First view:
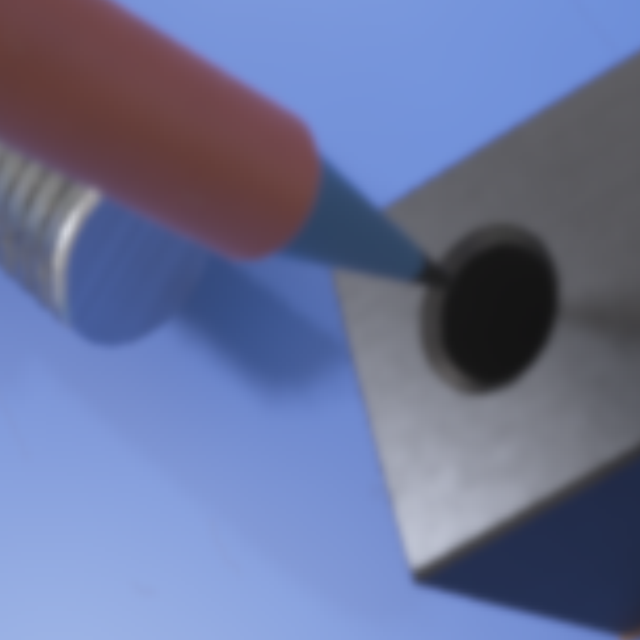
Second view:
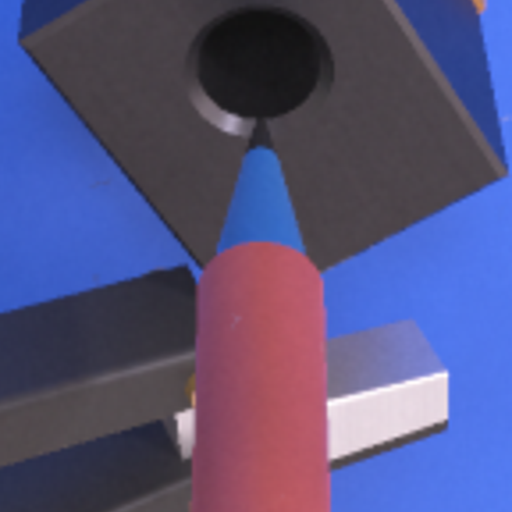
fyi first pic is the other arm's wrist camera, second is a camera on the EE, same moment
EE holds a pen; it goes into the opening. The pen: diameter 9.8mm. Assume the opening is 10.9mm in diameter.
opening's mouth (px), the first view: (487, 308)
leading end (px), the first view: (449, 283)
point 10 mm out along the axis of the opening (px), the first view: (408, 267)
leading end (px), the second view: (260, 123)
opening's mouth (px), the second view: (259, 73)
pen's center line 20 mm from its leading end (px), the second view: (260, 271)
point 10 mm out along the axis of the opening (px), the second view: (261, 135)
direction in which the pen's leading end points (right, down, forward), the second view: [0.00, -0.73, 0.69]
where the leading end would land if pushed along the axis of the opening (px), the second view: (259, 83)
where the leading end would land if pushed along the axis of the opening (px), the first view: (499, 309)
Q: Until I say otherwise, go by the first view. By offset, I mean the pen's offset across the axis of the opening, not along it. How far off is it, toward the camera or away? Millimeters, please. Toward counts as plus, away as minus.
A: +1.0 mm
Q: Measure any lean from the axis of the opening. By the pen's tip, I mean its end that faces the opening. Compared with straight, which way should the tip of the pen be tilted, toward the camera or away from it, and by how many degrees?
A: Toward the camera, 3°
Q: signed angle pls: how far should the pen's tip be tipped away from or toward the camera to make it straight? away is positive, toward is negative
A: -3°
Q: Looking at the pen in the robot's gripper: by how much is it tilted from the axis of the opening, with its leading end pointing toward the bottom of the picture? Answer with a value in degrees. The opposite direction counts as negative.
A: 0
